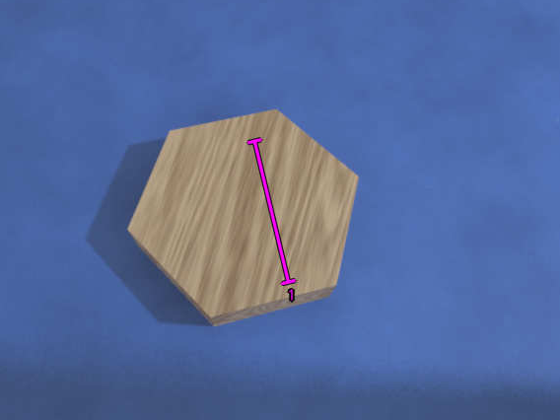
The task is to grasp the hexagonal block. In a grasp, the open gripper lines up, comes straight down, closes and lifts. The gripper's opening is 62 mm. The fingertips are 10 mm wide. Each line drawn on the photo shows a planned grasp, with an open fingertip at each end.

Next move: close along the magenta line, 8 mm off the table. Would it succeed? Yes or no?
No
